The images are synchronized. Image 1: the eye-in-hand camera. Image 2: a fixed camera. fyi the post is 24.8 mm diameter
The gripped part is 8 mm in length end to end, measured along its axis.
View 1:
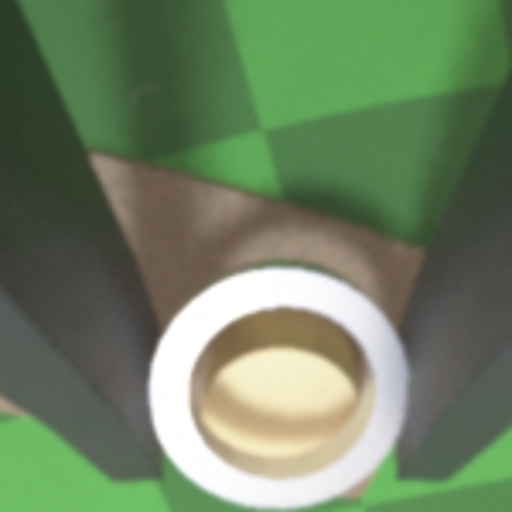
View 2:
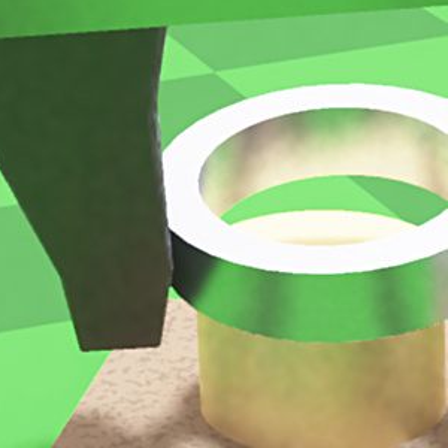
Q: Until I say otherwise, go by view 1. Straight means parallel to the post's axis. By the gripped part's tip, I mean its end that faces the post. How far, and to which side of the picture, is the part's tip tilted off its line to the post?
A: 3.4° to the left
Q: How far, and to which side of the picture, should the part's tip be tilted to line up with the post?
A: 3.4° to the right
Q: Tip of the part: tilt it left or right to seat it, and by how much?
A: Right by 3.4°
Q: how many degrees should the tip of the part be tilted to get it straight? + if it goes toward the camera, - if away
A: +10.6°
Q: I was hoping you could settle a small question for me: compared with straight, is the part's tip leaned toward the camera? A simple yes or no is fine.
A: No
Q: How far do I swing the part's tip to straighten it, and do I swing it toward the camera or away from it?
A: 10.6°, toward the camera
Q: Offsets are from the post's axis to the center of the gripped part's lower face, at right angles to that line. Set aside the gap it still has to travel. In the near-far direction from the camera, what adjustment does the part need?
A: Move it farther from the camera.
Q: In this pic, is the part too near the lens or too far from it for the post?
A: Too near
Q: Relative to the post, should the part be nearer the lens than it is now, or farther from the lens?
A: Farther
